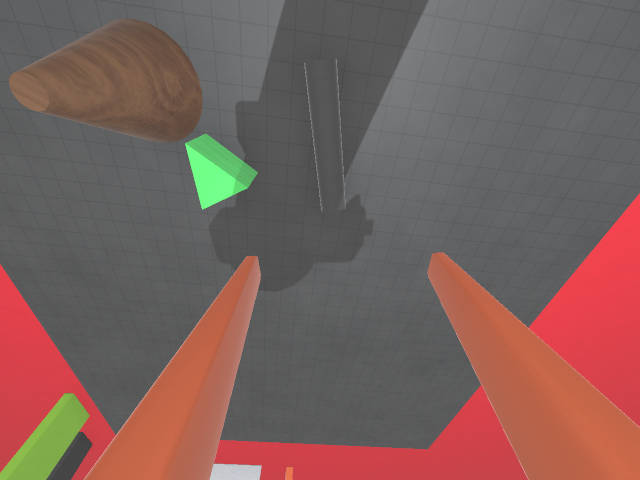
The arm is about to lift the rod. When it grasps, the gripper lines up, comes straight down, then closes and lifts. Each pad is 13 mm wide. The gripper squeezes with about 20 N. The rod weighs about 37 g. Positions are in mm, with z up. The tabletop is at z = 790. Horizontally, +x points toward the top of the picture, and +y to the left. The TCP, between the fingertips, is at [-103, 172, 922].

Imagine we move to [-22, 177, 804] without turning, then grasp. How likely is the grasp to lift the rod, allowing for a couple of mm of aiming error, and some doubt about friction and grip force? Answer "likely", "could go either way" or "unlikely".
could go either way

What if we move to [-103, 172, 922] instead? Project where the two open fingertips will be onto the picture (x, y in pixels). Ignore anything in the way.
[258, 266] and [428, 263]

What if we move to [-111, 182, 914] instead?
[243, 268] and [398, 266]
